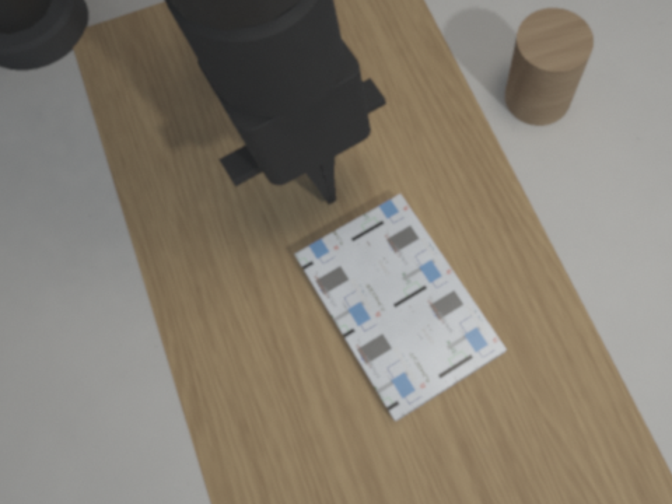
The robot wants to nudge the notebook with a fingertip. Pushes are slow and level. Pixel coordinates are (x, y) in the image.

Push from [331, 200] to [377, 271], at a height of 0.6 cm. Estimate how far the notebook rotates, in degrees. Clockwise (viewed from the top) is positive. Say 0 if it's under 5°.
0

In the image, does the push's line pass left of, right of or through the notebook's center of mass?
Through it

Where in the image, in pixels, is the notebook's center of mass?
[398, 302]

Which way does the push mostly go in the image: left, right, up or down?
down
